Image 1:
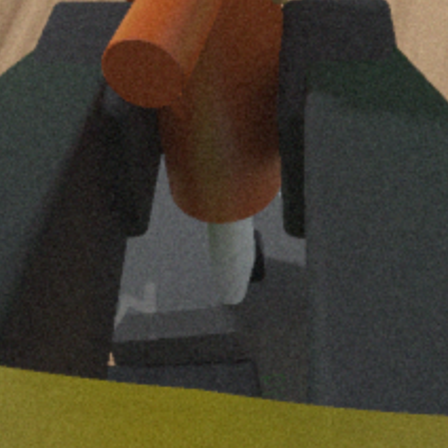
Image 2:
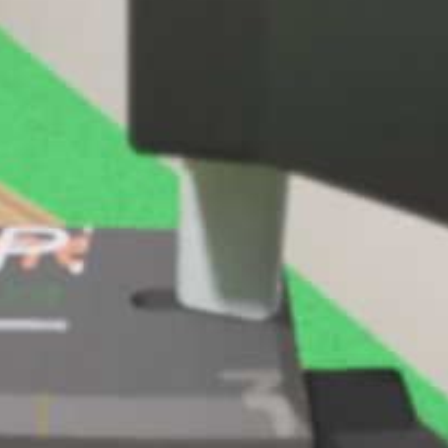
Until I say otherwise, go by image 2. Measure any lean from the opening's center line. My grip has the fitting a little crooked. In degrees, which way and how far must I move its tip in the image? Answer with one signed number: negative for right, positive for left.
-3°
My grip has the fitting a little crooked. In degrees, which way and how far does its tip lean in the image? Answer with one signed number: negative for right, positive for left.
3°
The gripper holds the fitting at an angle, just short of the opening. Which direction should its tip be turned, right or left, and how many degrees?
Right, 3 degrees
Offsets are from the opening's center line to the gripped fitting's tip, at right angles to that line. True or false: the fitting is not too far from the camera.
True
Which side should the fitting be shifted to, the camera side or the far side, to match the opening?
The far side, 1.7 mm.
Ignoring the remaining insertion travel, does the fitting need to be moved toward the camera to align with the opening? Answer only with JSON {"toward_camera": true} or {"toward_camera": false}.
{"toward_camera": false}
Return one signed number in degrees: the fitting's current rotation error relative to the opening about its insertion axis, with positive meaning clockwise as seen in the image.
18
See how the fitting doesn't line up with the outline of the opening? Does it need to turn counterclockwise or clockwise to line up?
counterclockwise
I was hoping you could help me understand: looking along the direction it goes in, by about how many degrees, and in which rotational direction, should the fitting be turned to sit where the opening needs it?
18° counterclockwise
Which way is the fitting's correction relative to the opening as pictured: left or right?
Left
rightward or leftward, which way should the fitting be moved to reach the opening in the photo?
leftward
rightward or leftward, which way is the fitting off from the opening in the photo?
rightward
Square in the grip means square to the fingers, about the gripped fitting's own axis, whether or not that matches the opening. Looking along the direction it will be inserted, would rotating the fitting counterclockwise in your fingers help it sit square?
Yes
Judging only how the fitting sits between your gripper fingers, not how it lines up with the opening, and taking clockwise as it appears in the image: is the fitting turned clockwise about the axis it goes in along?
Yes
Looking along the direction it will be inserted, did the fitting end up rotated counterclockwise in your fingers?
No
